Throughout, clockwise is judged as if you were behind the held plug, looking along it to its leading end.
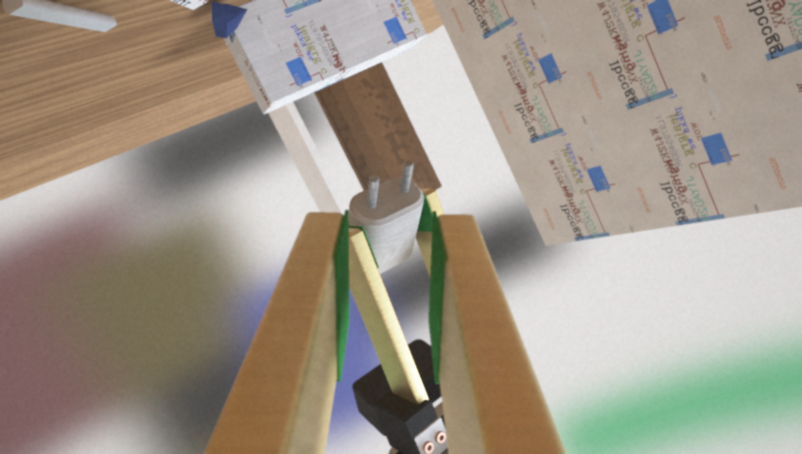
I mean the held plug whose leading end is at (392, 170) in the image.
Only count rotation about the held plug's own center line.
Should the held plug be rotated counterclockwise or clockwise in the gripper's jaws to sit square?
Clockwise
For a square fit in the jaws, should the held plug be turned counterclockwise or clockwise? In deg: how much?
Clockwise, 3°
